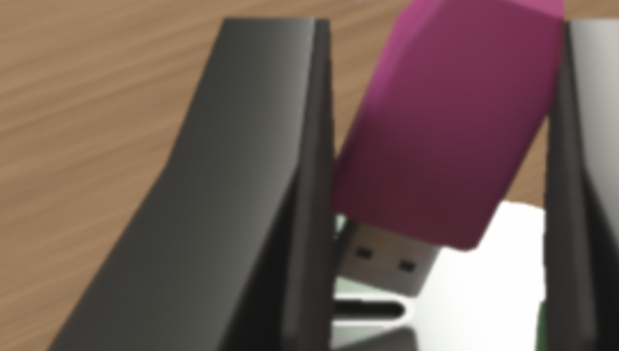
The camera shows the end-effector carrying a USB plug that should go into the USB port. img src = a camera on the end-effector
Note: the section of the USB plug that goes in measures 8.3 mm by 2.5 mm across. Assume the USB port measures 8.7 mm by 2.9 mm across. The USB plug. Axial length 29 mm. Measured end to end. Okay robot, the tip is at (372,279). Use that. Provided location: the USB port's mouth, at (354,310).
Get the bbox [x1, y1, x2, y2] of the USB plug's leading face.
[324, 259, 419, 300]
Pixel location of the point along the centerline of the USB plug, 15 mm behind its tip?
(438,138)
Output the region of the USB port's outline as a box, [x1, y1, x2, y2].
[302, 298, 406, 321]
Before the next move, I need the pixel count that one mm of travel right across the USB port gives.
12.1
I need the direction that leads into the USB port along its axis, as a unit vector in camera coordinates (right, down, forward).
[0.00, 0.81, 0.59]
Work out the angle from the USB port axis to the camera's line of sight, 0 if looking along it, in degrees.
50.6
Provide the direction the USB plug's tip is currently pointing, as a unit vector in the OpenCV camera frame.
[-0.36, 0.75, 0.56]
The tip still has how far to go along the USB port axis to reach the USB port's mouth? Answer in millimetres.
3.1 mm
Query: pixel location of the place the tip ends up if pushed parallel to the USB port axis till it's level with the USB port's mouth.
(372,309)
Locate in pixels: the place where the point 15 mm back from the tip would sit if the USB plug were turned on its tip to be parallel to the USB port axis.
(369,125)
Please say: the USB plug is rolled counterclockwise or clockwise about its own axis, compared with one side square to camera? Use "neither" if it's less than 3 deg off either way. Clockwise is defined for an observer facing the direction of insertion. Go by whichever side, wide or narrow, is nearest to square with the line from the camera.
Counterclockwise
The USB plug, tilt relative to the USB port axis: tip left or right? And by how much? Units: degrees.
20.6 deg left
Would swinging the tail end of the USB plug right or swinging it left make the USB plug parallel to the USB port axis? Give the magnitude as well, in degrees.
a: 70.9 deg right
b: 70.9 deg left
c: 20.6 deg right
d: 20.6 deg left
d
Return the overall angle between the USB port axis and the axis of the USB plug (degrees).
20.7
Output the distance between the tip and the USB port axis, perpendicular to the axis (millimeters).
1.5
